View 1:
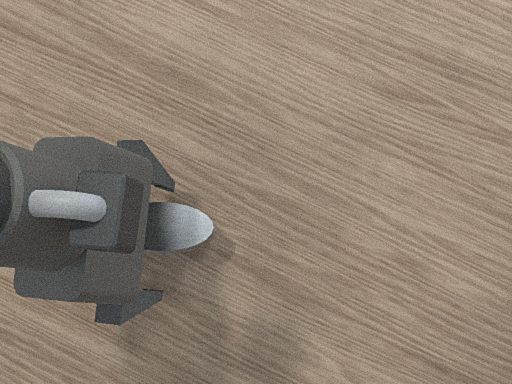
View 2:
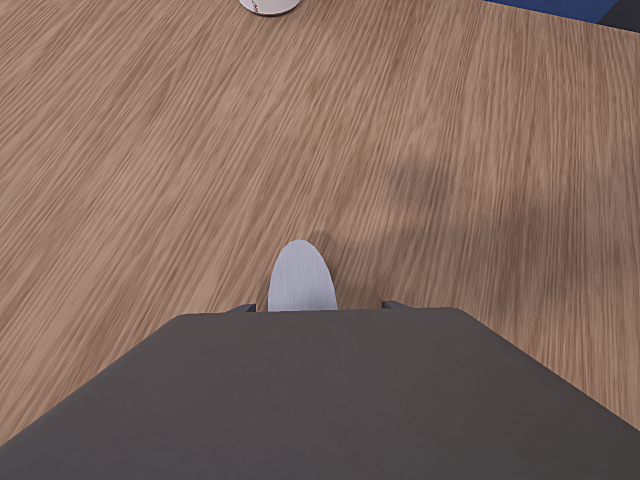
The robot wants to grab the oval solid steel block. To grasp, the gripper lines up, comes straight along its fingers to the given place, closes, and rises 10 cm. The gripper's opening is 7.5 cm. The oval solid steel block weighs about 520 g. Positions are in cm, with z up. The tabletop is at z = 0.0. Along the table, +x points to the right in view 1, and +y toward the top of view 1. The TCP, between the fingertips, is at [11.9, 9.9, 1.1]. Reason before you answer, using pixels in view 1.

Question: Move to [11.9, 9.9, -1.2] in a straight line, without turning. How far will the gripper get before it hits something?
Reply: Path of the gripper's tip: [166, 240] to [170, 242]
Height above the table: 1.1 cm to -1.2 cm
After 1.1 cm, a finger hits the table at [160, 290].
Answer: About 1.1 cm
